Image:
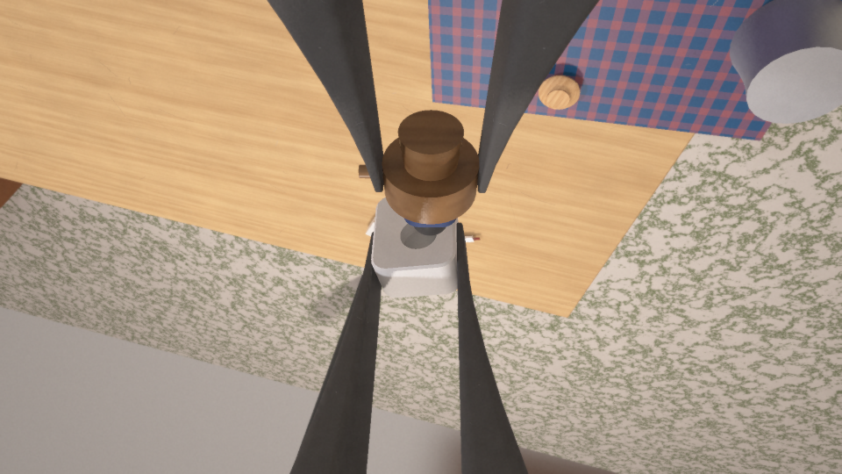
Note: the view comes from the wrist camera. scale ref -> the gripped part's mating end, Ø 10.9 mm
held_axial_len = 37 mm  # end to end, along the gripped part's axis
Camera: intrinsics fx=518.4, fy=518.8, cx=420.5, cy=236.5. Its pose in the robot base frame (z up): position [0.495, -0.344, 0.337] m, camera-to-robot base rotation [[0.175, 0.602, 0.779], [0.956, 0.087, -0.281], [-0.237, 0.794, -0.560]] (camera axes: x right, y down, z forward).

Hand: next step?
Swing the gripped part's tail end 9° left and 2° farther from the camera, pivoting on its tip. Move the gripped part 4.5 mm left and 3.9 mm farther from the camera. Then guide it straight in.
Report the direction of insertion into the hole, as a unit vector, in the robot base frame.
[1.00, 0.00, 0.00]
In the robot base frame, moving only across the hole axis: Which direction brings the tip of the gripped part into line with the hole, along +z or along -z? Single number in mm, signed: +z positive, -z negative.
-1.6
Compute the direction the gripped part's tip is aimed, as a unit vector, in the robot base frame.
[0.99, -0.16, 0.04]
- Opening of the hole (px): [418, 233]
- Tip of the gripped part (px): [430, 222]
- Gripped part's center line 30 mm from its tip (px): [430, 151]
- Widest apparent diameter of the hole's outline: 37 px
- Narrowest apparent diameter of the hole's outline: 29 px
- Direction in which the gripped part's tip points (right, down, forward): [0.01, 0.61, 0.79]
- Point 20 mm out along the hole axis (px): [406, 193]
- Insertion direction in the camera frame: [0.17, 0.60, 0.78]
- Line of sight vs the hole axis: 39°
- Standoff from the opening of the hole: 8.6 mm
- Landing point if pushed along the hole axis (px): [434, 239]
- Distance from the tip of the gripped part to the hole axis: 6.0 mm
